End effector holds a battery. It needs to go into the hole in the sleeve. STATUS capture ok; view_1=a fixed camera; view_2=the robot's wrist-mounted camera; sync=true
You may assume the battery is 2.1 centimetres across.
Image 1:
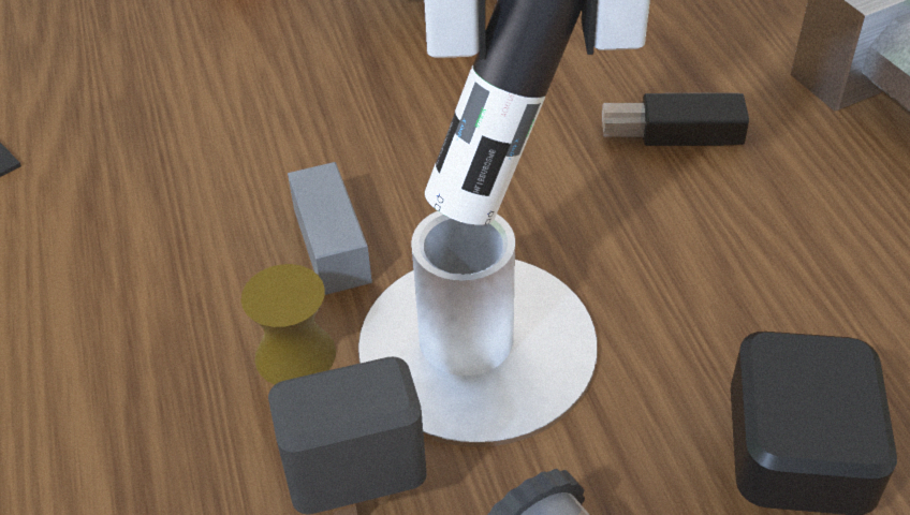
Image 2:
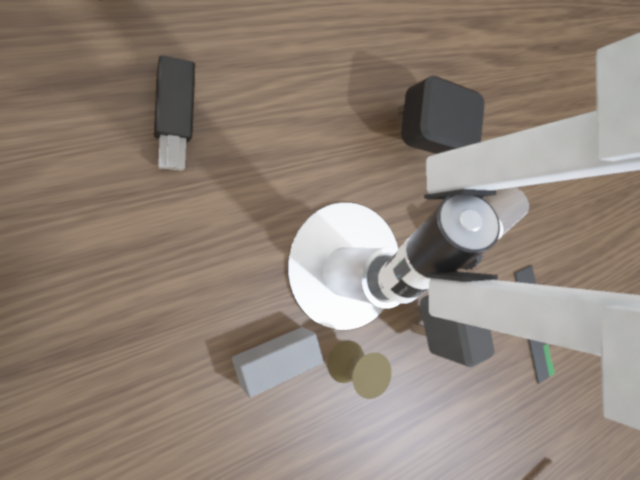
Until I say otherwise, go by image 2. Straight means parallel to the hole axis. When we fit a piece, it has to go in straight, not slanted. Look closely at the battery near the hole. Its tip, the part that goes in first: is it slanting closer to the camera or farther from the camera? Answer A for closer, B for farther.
B
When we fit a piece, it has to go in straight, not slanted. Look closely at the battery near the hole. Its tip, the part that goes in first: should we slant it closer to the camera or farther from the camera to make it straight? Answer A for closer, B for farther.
A
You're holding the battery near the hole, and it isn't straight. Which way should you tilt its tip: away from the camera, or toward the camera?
toward
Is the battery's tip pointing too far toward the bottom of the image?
Yes
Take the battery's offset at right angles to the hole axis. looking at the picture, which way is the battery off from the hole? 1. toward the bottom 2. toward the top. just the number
1
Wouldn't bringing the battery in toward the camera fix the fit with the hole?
No
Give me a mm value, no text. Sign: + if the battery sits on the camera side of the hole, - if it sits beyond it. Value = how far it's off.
2.0
